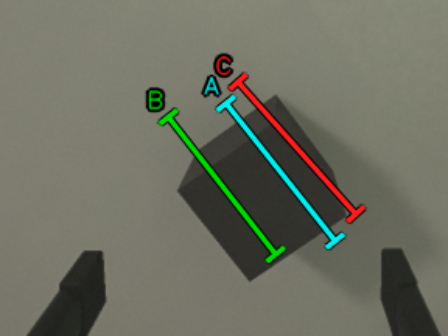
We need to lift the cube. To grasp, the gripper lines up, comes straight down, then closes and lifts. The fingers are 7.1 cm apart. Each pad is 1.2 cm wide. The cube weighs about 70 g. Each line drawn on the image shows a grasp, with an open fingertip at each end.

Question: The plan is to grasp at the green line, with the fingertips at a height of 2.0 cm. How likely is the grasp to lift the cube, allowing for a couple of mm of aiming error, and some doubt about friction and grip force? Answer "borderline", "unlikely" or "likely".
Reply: likely
